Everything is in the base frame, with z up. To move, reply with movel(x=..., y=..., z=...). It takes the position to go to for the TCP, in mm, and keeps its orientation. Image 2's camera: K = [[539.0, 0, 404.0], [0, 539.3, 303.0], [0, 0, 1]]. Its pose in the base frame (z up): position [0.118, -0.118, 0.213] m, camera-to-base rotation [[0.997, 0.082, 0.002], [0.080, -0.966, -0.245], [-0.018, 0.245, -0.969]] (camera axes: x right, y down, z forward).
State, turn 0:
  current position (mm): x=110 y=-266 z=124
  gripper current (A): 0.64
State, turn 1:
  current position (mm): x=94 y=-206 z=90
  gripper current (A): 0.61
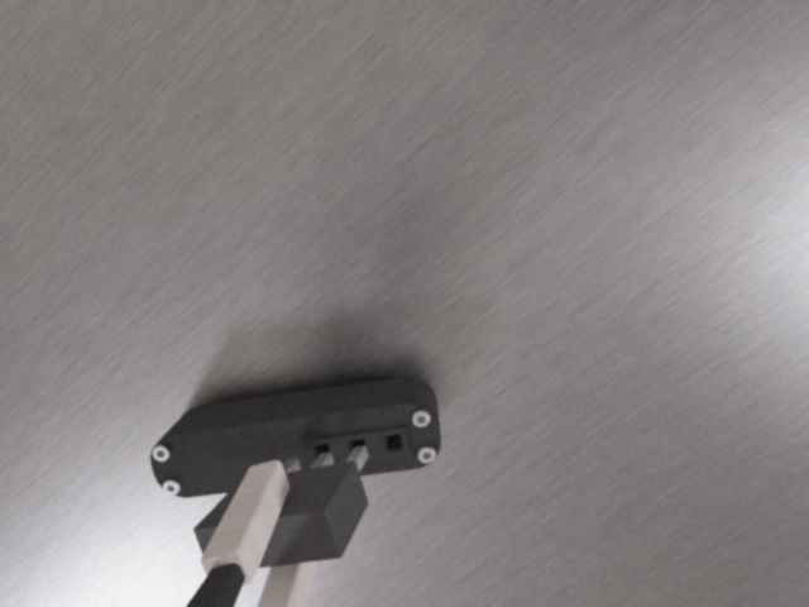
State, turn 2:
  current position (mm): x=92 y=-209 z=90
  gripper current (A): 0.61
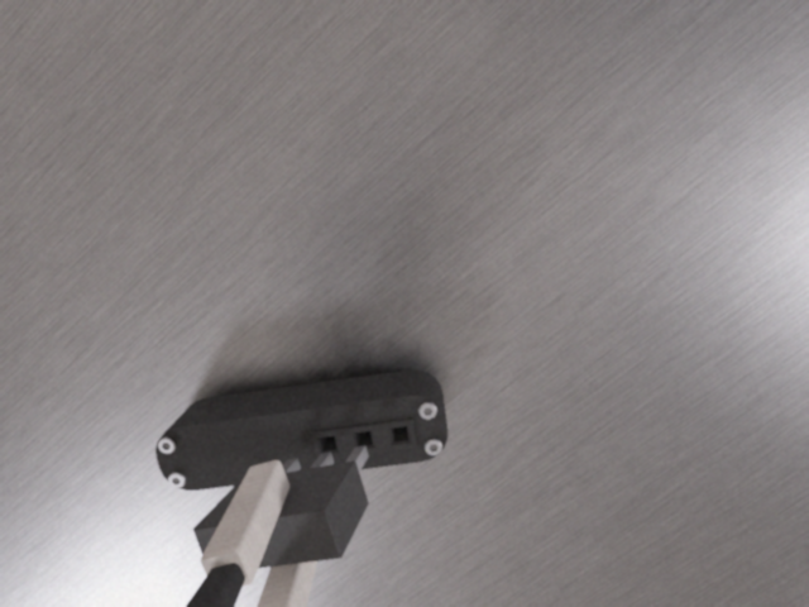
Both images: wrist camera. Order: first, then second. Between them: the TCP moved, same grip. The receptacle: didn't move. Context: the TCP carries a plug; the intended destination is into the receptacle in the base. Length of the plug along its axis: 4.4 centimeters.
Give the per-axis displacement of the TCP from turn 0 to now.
x=-18 y=57 z=-34
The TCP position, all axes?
x=92 y=-209 z=90
